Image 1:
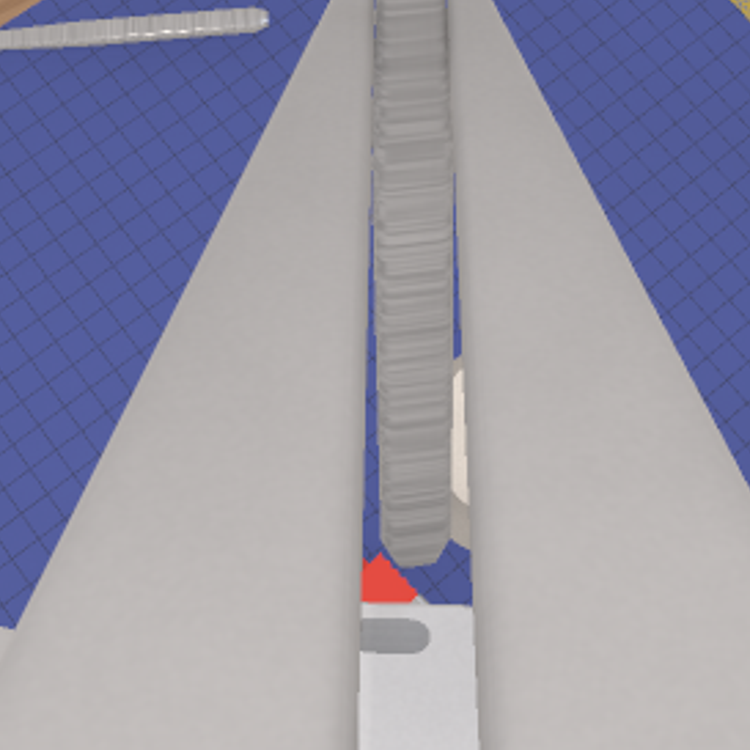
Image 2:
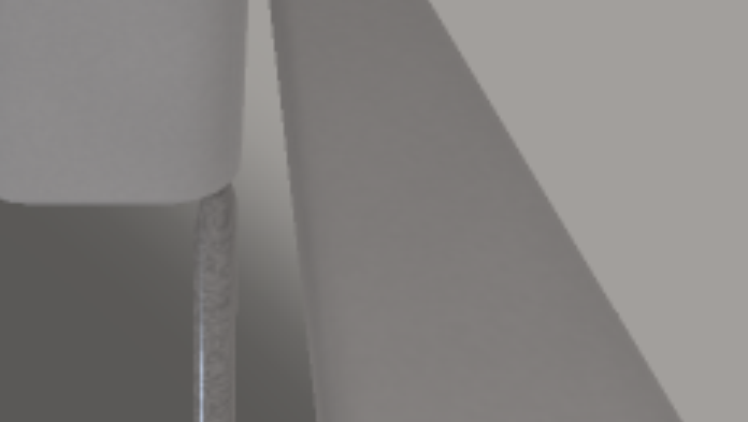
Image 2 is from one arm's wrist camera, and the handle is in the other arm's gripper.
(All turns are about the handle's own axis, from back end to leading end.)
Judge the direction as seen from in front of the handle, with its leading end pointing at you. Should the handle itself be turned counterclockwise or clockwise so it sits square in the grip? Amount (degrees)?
counterclockwise, 9°
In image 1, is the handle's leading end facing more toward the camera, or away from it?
away
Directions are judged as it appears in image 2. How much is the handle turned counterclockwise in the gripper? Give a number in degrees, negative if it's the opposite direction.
-9
